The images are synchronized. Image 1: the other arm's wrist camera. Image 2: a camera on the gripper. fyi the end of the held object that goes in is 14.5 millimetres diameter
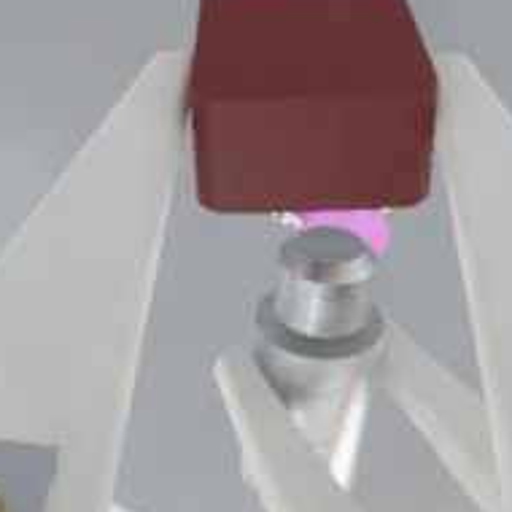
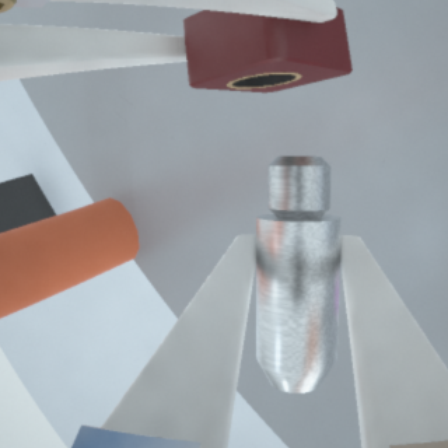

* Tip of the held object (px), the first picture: x=329, y=243
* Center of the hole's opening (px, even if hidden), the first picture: x=293, y=148
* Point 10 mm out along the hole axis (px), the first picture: x=294, y=209
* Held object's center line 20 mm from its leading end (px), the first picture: x=315, y=348
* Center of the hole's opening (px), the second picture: x=264, y=80
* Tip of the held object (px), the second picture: x=299, y=156
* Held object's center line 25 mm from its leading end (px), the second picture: x=298, y=264
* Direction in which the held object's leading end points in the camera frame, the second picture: [0.01, -1.00, 0.03]
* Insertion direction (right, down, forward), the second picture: [-0.13, -0.99, 0.02]
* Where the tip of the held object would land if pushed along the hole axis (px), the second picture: x=289, y=77
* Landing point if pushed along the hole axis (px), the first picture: x=331, y=135
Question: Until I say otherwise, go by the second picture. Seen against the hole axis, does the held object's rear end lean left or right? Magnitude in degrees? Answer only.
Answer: 8° left
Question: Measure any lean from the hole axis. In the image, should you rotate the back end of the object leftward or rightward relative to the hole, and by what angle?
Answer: Rightward, 8°
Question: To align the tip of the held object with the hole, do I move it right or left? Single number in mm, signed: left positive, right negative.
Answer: 6
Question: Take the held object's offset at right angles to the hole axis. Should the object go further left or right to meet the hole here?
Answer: left
